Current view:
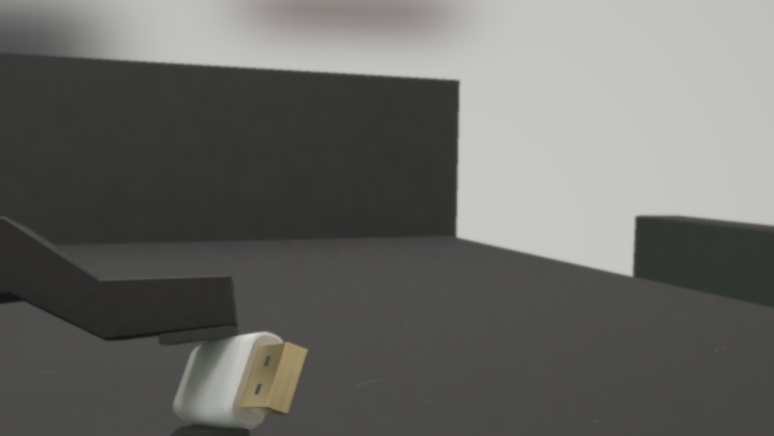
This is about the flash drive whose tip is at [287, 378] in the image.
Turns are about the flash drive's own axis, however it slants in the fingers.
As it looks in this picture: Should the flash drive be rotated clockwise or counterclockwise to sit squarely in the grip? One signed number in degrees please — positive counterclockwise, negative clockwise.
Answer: 26.4
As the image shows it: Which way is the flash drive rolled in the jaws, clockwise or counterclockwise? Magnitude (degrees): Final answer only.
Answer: 26.4 degrees clockwise
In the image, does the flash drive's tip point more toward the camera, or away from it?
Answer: Toward
